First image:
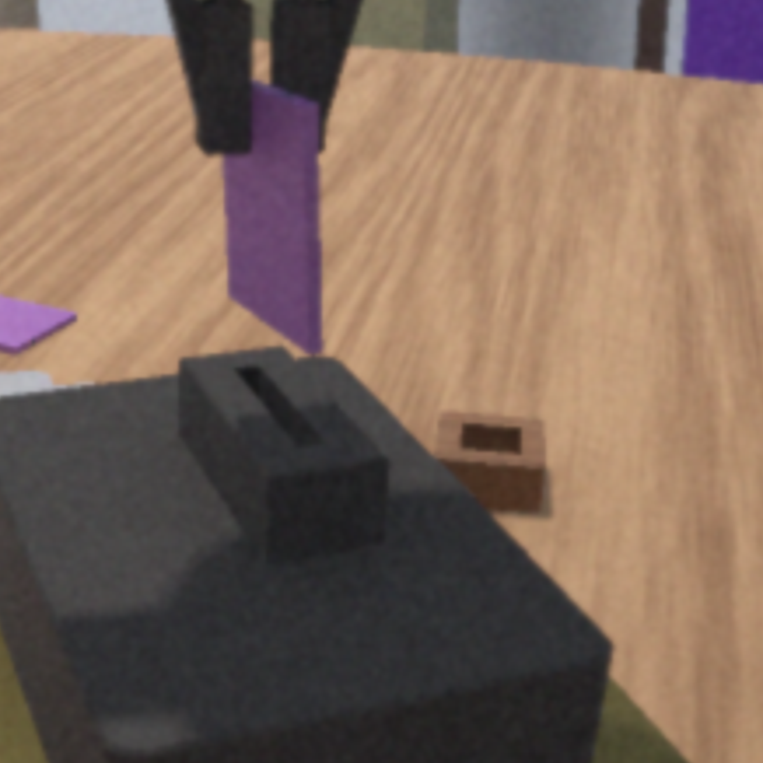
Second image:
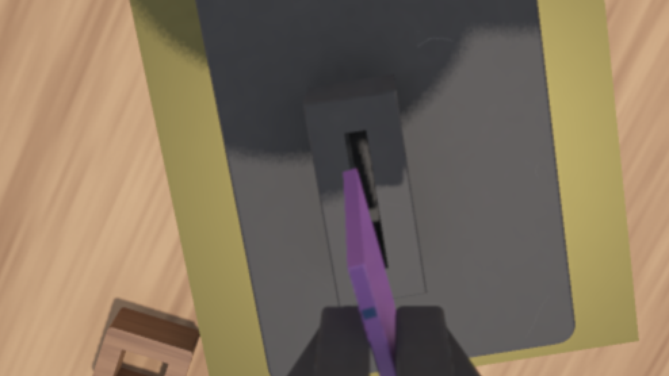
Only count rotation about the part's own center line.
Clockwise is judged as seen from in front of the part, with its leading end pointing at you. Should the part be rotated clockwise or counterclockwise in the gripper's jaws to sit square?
Counterclockwise
